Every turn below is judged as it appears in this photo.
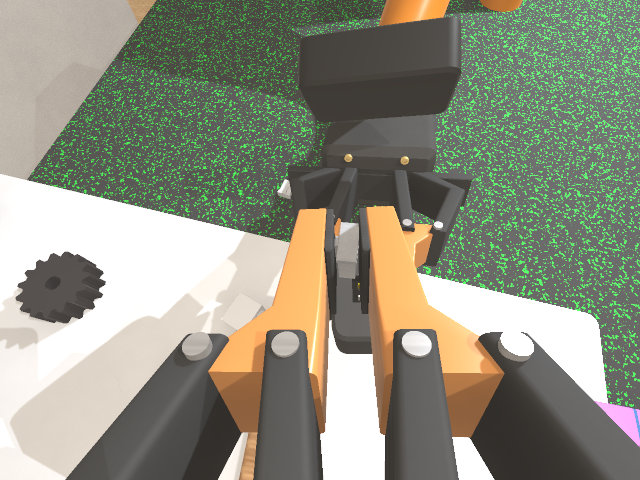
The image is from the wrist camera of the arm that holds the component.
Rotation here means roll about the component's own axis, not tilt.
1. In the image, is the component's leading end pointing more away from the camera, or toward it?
Away
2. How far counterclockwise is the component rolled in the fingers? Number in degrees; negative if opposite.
-8
